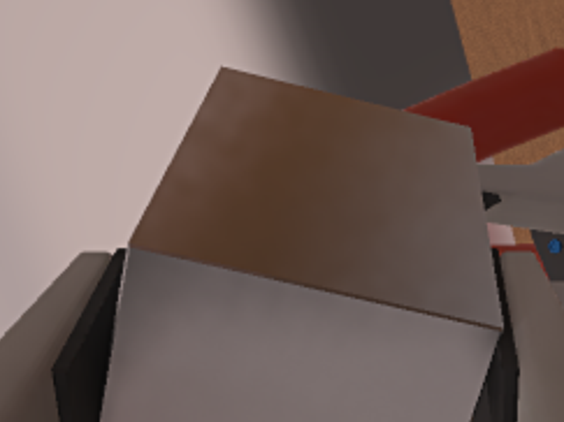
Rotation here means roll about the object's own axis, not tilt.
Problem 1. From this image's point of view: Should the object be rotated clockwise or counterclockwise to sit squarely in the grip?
Counterclockwise
